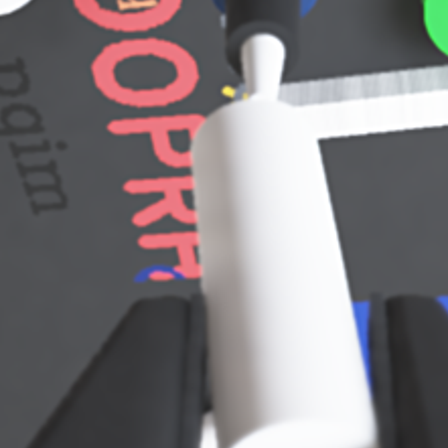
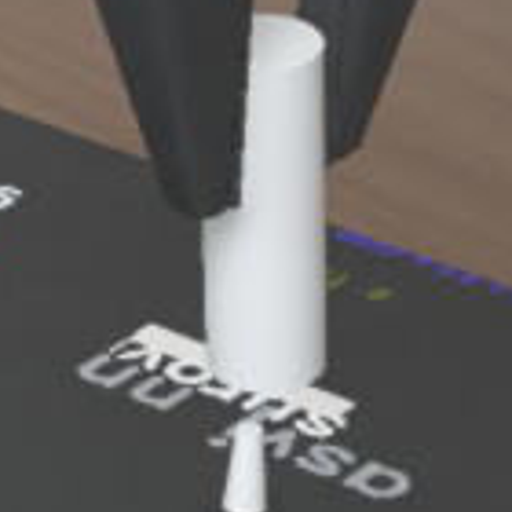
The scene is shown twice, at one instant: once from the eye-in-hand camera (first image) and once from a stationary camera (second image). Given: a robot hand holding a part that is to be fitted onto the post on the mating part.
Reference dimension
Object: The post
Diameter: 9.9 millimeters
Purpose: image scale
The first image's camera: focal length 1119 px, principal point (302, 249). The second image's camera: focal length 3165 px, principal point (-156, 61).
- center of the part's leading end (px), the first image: (253, 147)
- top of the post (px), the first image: (261, 104)
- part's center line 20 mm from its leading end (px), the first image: (273, 284)
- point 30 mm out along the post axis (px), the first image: (257, 302)
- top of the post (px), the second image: (249, 429)
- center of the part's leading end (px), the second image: (266, 362)
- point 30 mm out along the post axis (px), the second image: (265, 192)
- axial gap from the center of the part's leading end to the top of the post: 8.9 mm
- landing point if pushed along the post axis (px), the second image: (261, 430)
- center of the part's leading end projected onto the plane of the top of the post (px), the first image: (254, 96)
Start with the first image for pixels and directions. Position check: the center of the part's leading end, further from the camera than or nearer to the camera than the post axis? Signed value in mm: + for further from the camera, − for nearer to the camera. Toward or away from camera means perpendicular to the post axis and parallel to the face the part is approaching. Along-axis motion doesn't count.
-1.1
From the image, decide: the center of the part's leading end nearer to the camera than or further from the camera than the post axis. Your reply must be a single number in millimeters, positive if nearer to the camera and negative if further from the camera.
1.1
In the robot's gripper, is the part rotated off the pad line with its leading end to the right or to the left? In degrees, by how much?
6° left
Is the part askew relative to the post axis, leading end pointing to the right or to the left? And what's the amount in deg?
6° left
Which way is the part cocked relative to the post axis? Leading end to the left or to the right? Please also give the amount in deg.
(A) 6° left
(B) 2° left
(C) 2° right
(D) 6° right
A
